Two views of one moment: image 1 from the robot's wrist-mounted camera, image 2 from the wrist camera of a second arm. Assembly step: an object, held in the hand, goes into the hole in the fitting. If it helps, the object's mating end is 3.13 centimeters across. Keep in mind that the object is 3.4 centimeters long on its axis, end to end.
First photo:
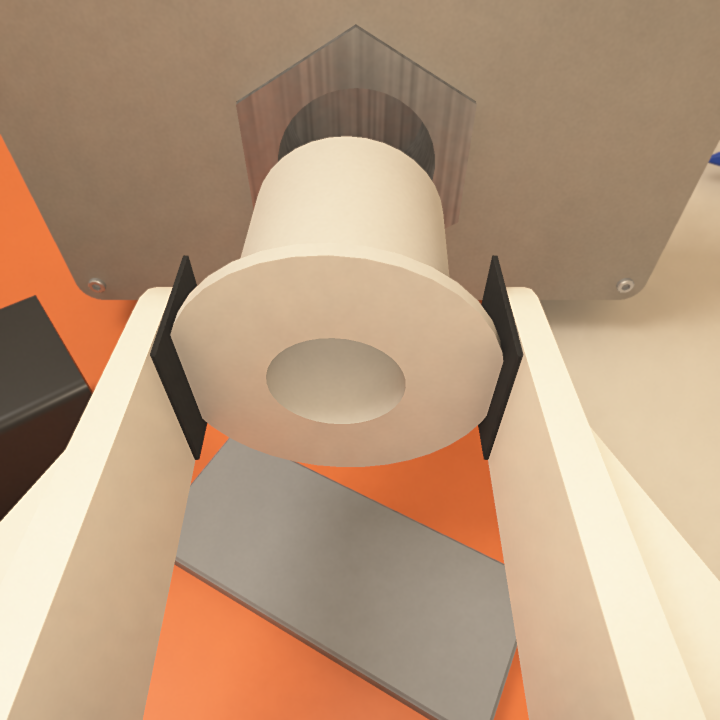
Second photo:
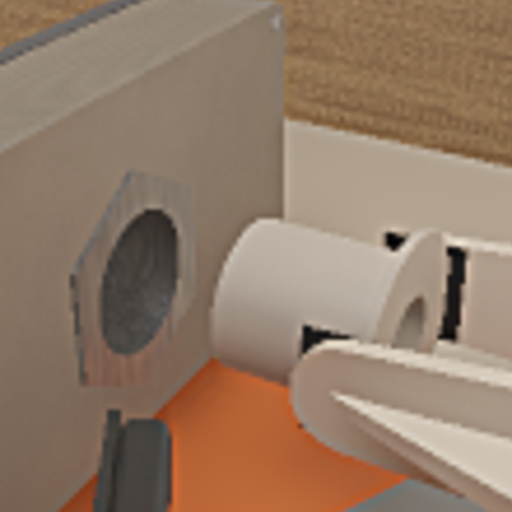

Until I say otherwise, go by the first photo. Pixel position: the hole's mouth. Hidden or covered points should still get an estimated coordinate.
(356, 168)

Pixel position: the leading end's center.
(349, 225)

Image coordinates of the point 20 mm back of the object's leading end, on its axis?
(342, 308)

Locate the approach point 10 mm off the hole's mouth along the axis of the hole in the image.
(356, 195)

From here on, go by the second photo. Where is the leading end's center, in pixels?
(251, 293)

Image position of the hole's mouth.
(141, 282)

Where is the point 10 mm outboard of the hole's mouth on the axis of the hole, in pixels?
(182, 293)

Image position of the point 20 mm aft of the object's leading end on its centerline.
(341, 320)

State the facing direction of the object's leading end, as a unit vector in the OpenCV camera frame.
[-0.86, -0.26, 0.44]

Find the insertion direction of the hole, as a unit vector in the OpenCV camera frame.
[-0.88, -0.22, 0.42]

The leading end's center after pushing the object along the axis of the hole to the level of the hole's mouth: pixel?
(137, 264)

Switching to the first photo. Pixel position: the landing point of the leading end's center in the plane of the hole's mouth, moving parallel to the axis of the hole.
(351, 145)

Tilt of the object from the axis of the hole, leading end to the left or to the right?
right

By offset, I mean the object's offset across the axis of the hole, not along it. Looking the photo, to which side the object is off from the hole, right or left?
Left

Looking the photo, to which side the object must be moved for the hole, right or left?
Right

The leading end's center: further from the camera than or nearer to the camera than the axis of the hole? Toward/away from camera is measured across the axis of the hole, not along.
nearer

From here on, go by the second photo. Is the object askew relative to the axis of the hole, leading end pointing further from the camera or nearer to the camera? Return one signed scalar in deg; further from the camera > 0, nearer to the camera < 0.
1

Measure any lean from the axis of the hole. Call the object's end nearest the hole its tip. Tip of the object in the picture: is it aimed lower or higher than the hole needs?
higher
